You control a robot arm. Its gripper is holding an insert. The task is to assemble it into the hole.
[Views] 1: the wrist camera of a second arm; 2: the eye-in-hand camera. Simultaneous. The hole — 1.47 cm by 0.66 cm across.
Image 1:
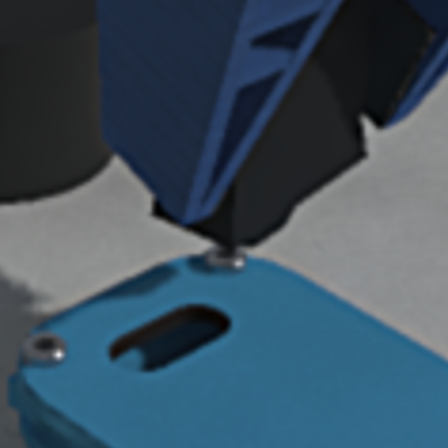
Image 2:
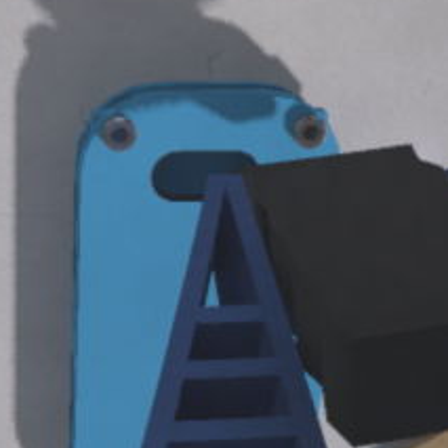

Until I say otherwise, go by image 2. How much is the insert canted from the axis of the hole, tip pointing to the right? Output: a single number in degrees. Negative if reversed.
2
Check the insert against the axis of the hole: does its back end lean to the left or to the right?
Left
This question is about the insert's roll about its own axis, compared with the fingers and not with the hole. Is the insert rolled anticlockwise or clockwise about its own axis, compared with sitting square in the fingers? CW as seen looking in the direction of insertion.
Anticlockwise
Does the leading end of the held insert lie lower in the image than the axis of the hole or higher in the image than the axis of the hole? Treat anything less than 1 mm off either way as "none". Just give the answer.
none
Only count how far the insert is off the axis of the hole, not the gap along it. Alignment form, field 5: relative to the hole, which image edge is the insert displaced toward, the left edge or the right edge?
Right edge
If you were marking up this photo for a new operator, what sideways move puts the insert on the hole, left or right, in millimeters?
Left, 14.0 mm
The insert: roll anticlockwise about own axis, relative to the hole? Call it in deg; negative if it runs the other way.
7
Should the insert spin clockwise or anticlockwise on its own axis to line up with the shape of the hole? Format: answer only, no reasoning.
Clockwise
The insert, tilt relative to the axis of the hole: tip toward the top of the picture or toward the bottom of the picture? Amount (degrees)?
Down, 1°
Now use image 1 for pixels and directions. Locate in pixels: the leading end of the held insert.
x=261, y=232
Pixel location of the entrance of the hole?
x=170, y=337
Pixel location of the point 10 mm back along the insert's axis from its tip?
x=261, y=153
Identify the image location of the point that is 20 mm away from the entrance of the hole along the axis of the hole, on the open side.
x=175, y=175
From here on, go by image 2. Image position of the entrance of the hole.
x=205, y=176
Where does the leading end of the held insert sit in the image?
x=315, y=184
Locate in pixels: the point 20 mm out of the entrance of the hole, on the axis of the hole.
x=233, y=221
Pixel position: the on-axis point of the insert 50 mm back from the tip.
x=434, y=321
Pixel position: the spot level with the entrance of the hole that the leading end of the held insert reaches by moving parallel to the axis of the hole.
x=302, y=170
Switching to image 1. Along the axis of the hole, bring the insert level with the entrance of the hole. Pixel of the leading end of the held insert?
x=258, y=287
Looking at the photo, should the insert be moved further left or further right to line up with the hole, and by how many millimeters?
Further left, 9.3 mm
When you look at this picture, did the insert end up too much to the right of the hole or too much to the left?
right
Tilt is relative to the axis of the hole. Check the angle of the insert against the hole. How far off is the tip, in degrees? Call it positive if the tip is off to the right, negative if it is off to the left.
+3°
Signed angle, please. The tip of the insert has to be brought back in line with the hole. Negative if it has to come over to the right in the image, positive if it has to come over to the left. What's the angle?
3°
